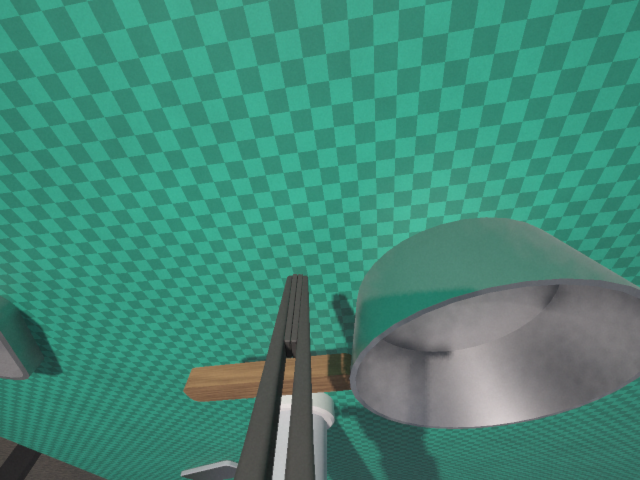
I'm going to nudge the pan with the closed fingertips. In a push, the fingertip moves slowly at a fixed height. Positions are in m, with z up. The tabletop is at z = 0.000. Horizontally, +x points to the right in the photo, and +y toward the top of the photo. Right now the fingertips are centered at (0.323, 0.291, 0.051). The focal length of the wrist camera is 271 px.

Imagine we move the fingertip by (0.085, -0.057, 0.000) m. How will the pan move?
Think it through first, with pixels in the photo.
The push goes from (298, 282) to (447, 351).
In the photo, it goes mostly right.
The center of mass is at (455, 322). Projected to the push's height, it's at (473, 363).
The push's line passes through the center of mass.
Pushing right, through the center of mass, slides it with almost no turn.
Answer: It slides along with almost no turn.
